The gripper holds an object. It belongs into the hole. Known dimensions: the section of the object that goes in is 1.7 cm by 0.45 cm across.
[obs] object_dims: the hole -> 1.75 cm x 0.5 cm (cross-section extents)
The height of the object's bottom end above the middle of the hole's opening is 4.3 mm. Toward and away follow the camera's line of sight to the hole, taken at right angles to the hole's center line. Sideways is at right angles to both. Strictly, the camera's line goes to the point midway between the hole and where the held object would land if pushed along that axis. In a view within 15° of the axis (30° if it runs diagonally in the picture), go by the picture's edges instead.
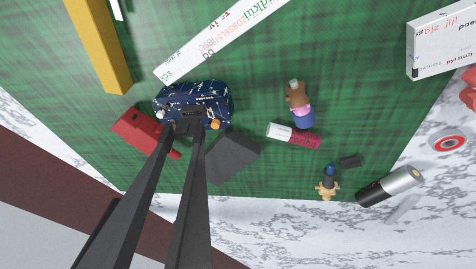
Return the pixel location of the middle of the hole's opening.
[192, 114]
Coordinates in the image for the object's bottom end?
[189, 119]
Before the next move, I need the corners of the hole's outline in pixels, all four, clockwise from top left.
[181, 112], [201, 111], [203, 116], [183, 117]
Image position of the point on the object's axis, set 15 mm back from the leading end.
[185, 133]
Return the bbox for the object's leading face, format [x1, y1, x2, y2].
[178, 116, 200, 121]
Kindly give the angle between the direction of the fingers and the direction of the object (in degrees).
8.1 deg
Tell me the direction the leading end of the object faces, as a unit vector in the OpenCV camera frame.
[0.05, -0.78, 0.62]
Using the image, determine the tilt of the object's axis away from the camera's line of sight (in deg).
49.8 deg
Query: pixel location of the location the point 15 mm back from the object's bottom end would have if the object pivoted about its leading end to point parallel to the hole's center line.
[183, 132]
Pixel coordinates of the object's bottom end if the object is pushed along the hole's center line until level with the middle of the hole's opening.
[191, 115]
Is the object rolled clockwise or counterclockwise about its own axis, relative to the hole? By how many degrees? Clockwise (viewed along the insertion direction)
clockwise, 4.0 deg
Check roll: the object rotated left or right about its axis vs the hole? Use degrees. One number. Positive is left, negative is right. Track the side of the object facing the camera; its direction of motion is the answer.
-4.0
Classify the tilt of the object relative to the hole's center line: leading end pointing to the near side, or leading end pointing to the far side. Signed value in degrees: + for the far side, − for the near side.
-3.1
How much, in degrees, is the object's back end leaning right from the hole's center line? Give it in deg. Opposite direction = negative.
6.8
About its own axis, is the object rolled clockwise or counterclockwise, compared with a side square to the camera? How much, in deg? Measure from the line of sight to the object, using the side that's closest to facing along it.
counterclockwise, 29.2 deg
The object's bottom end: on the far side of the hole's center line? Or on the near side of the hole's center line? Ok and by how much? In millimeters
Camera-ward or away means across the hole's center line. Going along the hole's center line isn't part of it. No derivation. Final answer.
far side, 2.1 mm
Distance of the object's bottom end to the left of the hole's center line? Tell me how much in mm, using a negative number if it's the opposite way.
0.2
